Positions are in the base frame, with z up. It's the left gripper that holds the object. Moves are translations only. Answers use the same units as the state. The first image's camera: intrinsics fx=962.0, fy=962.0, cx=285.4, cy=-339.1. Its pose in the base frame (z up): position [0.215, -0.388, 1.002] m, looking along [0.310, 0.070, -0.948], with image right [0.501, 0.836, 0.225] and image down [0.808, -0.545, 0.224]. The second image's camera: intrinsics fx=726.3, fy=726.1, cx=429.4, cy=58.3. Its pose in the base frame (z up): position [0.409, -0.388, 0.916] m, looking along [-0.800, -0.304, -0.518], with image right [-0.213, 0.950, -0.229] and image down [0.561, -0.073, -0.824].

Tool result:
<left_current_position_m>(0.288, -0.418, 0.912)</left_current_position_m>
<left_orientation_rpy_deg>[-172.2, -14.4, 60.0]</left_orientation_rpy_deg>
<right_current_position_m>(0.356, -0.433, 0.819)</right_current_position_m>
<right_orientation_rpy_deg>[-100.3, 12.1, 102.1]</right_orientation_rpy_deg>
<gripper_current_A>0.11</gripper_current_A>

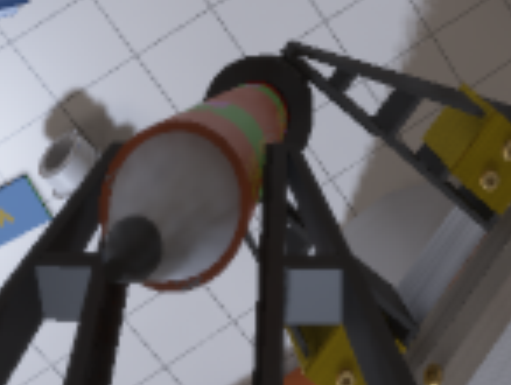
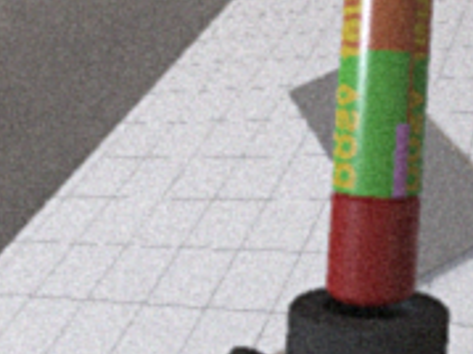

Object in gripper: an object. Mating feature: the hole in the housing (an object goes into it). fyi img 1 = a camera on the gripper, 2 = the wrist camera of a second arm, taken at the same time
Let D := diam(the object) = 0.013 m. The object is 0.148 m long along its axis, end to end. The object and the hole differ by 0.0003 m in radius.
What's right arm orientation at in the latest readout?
[-100.3, 12.1, 102.1]
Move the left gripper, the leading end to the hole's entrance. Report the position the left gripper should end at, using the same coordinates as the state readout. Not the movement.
(0.289, -0.418, 0.911)
